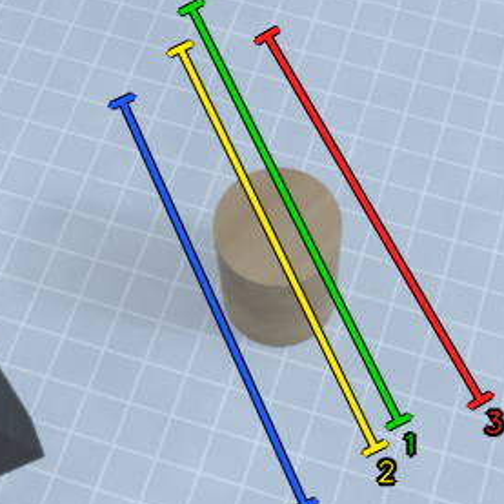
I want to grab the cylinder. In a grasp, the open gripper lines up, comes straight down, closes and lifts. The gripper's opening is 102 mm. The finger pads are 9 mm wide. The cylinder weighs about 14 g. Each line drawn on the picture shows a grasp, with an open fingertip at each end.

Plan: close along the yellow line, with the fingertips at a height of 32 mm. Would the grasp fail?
No
